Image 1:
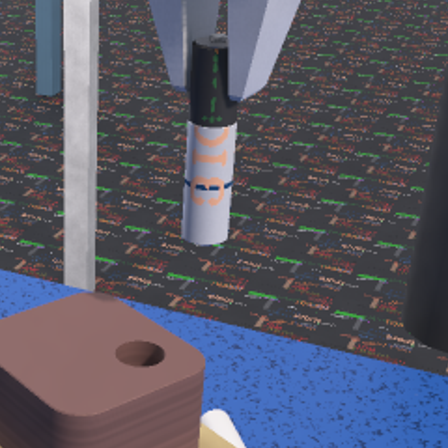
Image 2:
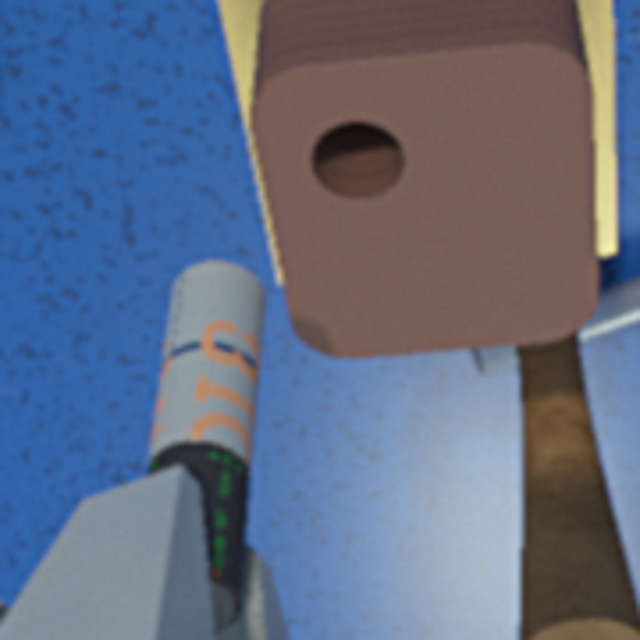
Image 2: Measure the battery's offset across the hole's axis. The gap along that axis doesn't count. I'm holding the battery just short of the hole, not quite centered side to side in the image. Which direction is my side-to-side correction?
Rightward.
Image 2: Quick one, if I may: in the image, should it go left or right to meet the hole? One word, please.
right
